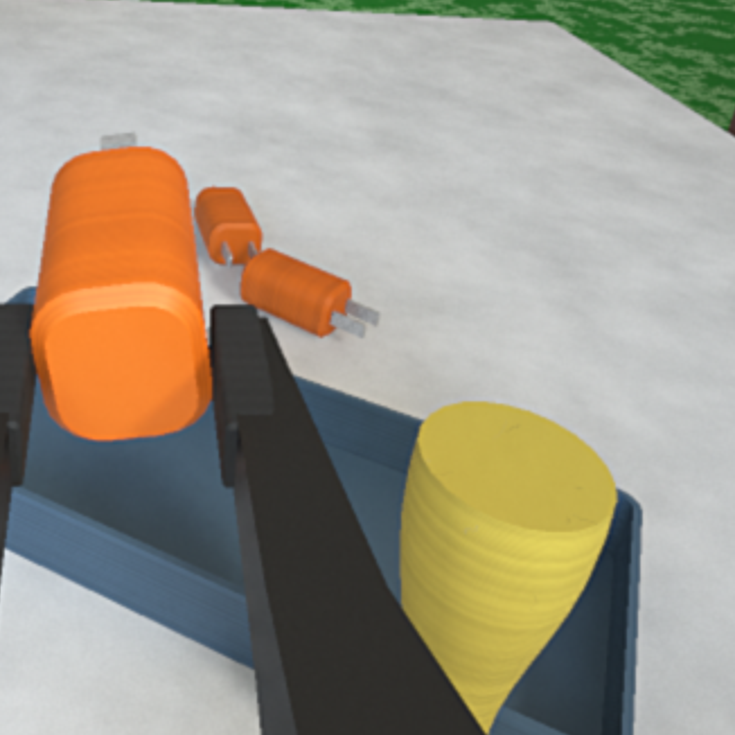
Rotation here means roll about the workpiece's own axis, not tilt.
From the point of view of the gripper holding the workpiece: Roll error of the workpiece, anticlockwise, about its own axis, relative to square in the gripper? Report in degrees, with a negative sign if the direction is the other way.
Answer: 8.2

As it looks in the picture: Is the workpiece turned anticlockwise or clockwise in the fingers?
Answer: anticlockwise

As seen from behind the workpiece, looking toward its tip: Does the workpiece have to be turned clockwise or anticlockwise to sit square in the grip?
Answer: clockwise

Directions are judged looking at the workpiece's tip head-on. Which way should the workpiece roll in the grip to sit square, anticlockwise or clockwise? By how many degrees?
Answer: anticlockwise, 8.2 deg
